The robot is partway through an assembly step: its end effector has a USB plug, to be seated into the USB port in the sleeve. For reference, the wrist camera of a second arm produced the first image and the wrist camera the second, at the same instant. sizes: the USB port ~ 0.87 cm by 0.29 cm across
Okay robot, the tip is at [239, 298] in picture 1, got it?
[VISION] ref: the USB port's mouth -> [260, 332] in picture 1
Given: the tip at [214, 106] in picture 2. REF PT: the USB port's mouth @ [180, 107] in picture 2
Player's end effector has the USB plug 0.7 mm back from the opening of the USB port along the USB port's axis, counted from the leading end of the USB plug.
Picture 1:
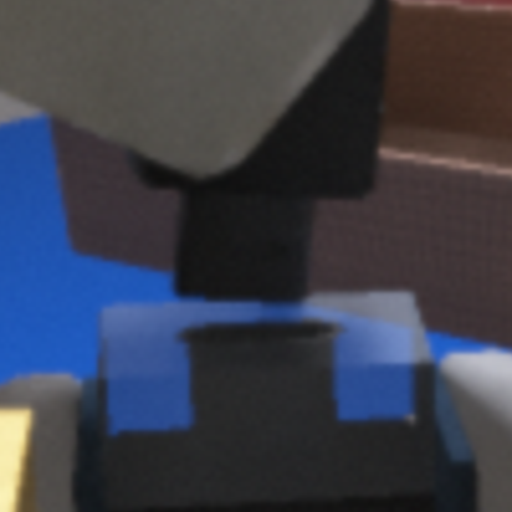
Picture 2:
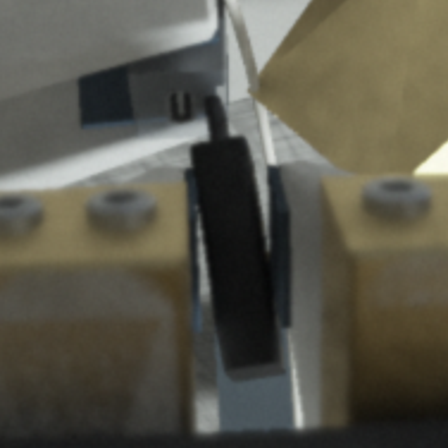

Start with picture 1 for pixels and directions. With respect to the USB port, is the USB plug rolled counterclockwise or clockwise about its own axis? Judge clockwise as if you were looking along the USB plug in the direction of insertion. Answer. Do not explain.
counterclockwise
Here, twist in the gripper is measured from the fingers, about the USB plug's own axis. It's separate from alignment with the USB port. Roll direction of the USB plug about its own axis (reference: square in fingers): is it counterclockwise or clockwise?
counterclockwise
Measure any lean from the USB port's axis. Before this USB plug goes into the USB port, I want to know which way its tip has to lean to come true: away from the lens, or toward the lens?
Away from the lens
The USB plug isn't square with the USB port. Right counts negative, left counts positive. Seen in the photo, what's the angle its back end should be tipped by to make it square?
7°
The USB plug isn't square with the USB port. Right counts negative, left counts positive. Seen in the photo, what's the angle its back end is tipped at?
-7°
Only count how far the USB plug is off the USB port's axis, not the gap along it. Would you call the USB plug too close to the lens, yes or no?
No
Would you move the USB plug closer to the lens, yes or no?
Yes
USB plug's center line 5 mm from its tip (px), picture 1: [245, 217]
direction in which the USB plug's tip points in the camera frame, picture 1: [-0.07, 0.95, 0.29]
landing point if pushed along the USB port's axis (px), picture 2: [214, 101]
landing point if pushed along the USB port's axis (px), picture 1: [239, 309]
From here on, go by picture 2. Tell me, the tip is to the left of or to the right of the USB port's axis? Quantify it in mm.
right, 4.6 mm
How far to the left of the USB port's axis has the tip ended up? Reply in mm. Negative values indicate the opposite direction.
-4.6
